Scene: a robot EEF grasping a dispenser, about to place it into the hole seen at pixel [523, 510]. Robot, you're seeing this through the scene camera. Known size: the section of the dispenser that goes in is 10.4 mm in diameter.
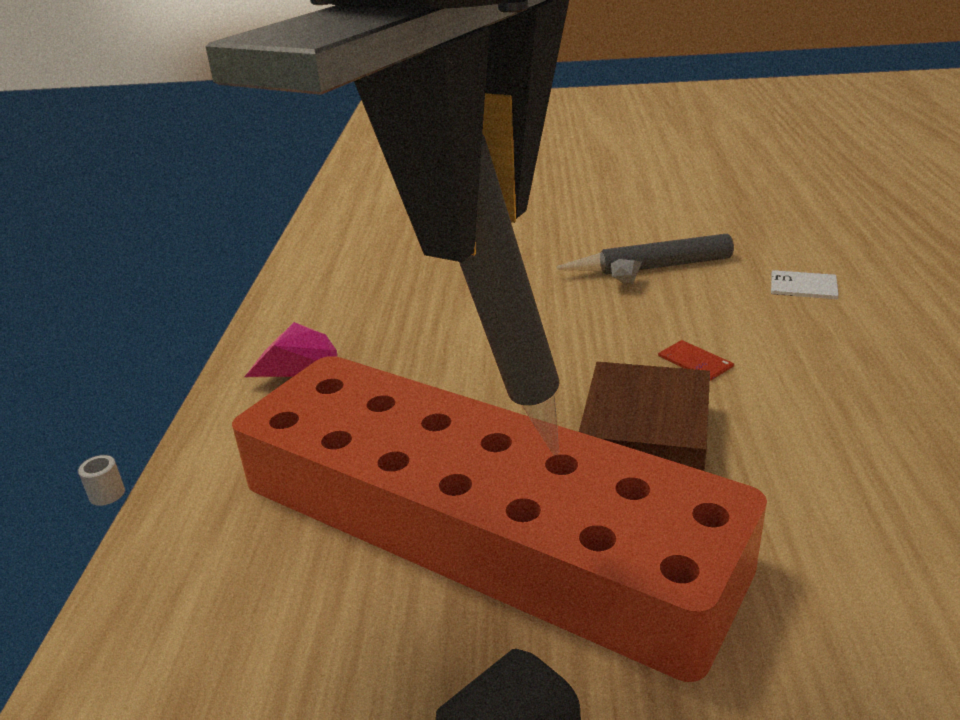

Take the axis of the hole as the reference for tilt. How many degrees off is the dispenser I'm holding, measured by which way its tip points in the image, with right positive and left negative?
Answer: 12°
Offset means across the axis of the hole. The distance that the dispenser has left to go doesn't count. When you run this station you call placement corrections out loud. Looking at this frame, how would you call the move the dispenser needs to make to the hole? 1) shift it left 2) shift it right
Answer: 1
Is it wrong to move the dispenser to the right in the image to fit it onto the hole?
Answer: Yes
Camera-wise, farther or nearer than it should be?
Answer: Nearer
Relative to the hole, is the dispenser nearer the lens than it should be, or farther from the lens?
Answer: Nearer
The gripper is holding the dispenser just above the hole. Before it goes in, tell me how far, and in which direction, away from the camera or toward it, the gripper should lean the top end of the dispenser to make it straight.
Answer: 11 degrees, away from the camera
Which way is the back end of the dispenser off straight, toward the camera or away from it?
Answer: Toward the camera, by 11°.
